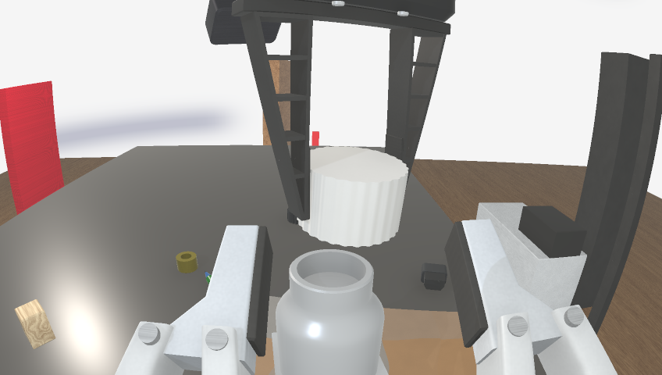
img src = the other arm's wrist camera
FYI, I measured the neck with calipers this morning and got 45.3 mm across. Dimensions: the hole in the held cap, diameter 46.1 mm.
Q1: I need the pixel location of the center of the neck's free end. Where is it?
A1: [331, 268]
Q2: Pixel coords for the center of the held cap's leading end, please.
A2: [348, 220]
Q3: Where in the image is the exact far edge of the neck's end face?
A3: [332, 249]
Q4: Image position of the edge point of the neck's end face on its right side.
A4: [372, 269]
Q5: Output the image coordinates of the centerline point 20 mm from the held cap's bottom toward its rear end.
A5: [352, 182]
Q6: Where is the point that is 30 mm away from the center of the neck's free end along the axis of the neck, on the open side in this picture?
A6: [333, 216]
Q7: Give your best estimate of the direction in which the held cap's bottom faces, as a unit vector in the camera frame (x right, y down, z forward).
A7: [-0.08, 0.92, 0.38]
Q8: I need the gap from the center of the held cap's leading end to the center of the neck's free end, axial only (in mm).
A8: 29.7
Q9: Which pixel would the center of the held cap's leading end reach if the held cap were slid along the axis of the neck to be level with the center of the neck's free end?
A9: [345, 271]
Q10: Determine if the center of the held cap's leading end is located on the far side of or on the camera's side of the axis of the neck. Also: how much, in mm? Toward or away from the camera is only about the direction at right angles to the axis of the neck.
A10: 2.9 mm to the camera's side
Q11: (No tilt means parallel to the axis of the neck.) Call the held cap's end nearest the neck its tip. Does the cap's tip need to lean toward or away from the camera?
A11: It needs to lean toward the camera.
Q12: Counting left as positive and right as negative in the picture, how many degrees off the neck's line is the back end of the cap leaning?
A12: -3°
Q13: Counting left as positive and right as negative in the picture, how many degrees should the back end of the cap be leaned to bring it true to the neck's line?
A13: 3°
